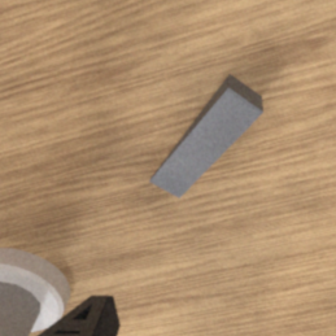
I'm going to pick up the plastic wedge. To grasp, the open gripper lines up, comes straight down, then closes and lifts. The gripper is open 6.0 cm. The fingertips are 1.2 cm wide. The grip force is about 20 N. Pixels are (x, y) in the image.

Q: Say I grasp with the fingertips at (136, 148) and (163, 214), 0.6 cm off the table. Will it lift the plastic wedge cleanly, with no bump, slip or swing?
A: No
